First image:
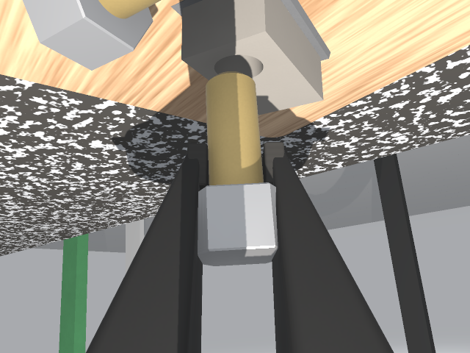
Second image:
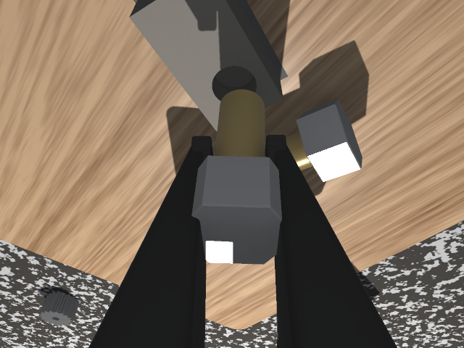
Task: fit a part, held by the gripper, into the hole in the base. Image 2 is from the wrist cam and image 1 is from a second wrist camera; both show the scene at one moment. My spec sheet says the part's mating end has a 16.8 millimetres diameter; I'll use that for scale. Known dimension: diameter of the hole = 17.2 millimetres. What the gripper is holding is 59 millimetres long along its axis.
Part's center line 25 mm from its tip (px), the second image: [240, 151]
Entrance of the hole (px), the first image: [238, 68]
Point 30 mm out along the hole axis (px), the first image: [240, 150]
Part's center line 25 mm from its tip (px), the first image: [234, 150]
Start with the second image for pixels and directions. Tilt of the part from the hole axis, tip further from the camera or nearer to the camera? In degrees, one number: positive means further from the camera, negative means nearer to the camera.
-5
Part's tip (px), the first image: [230, 82]
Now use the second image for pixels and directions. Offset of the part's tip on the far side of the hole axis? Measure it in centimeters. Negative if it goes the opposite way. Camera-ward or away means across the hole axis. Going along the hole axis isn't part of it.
0.35
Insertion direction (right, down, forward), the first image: [-0.01, -0.97, 0.25]
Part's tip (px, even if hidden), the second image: [242, 104]
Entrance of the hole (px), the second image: [234, 86]
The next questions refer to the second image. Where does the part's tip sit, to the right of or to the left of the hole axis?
Right
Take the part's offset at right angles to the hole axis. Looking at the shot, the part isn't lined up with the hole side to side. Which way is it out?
Right
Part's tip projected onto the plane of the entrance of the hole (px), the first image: [230, 63]
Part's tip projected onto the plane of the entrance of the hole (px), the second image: [242, 94]
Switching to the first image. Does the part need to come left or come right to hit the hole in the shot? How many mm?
Right, 3.0 mm
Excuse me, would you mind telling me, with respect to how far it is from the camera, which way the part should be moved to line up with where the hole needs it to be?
Farther from the camera
